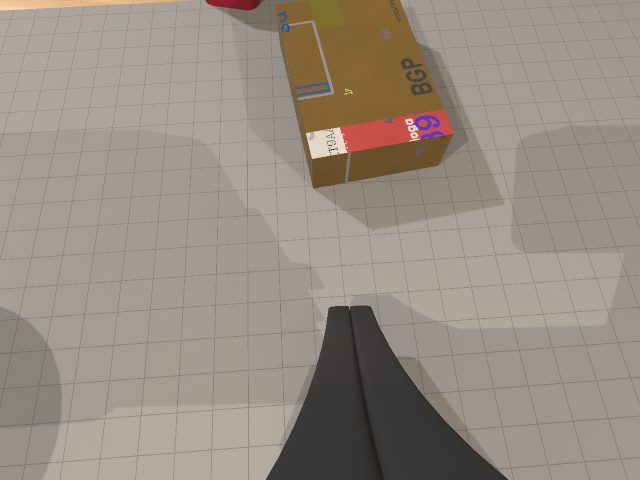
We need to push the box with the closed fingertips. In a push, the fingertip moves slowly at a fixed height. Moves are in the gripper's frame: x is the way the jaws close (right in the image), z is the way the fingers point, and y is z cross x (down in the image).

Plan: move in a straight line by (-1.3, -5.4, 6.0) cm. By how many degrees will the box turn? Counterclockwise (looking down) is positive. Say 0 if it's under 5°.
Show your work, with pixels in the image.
The push goes from (349, 311) to (307, 114).
In the image, it goes mostly up.
The center of mass is at (355, 83). Projected to the push's height, it's at (356, 78).
The push's line passes left of the center of mass.
Pushing up, left of the center of mass, turns it clockwise.
Answer: -17

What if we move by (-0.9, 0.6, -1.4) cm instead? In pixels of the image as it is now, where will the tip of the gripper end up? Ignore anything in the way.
(324, 355)

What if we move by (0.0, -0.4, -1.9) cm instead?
(356, 340)
